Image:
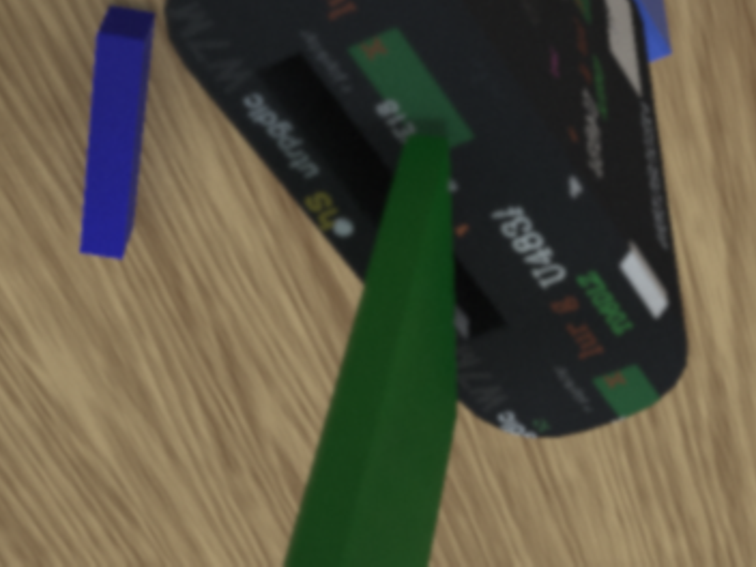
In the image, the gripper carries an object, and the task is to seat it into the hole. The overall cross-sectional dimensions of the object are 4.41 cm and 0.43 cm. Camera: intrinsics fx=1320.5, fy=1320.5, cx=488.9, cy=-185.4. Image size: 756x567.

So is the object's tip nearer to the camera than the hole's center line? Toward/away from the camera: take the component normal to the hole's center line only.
no
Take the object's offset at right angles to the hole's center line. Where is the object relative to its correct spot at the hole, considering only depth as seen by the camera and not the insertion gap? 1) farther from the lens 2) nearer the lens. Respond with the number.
1
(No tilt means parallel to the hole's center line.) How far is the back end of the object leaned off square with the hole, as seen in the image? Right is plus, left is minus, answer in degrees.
-7°
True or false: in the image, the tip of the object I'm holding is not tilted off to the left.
True
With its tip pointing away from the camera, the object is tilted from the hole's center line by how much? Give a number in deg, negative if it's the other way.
-1
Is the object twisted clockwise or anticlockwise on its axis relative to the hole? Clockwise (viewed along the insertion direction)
clockwise
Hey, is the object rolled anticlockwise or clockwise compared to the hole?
clockwise
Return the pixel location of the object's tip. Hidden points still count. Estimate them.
(434, 283)
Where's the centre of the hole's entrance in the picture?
(389, 207)
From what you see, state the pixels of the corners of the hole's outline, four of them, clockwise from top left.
(255, 73), (300, 53), (508, 326), (466, 341)
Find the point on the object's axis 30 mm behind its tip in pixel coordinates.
(375, 540)
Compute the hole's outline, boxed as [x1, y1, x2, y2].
[255, 53, 508, 341]
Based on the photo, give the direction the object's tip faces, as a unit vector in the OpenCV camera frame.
[0.15, -0.48, 0.86]
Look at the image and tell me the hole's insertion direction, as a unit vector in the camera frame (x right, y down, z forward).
[0.02, -0.48, 0.88]
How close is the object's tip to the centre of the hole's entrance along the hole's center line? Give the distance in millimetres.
2.3 mm
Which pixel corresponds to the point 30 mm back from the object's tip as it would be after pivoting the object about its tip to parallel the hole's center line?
(417, 541)
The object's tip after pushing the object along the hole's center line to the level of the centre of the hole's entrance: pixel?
(435, 267)
